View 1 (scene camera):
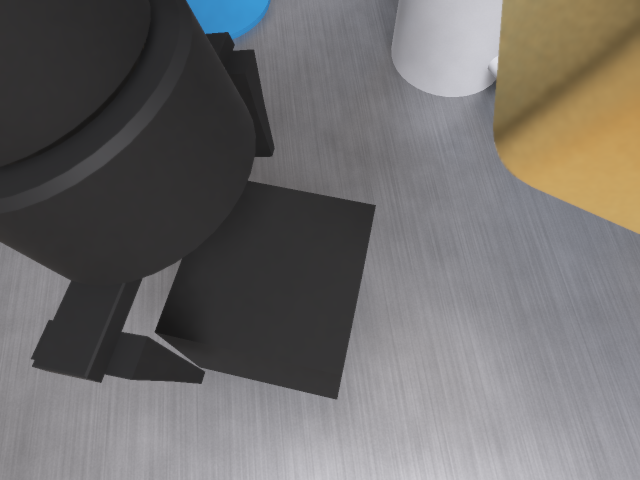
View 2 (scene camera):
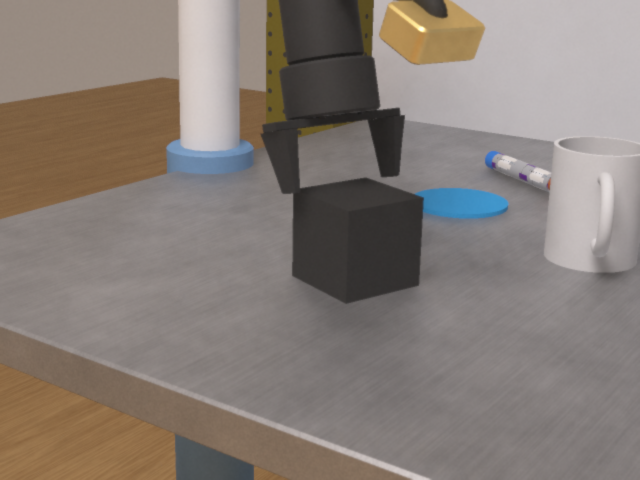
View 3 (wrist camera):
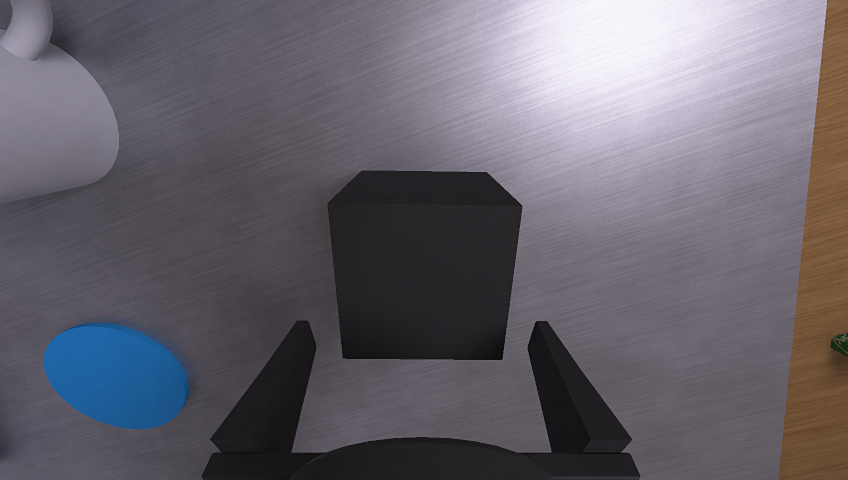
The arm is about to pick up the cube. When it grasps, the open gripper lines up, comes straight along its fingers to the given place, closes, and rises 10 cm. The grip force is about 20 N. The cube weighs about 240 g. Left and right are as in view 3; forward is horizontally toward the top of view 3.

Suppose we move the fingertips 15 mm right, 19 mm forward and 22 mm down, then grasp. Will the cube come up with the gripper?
No.

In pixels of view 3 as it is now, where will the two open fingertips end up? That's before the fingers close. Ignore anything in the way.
[358, 263] and [555, 263]

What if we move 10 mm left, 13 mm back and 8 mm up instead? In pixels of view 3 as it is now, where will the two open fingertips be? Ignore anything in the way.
[283, 374] and [506, 374]

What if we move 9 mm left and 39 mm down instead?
[320, 283] and [489, 283]

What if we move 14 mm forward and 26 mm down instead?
[327, 271] and [517, 271]

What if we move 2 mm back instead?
[313, 338] and [530, 339]
